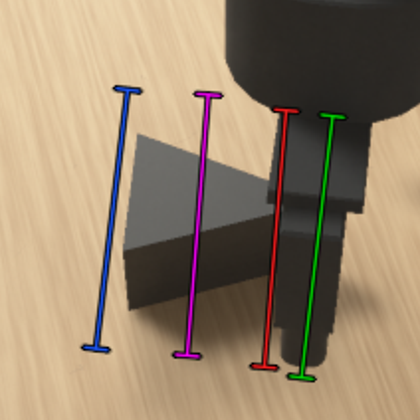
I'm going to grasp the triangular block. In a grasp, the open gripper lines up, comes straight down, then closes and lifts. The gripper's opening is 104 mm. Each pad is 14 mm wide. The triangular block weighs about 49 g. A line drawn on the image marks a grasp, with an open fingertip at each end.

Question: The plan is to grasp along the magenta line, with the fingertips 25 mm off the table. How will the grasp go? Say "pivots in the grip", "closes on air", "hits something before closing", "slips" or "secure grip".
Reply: secure grip
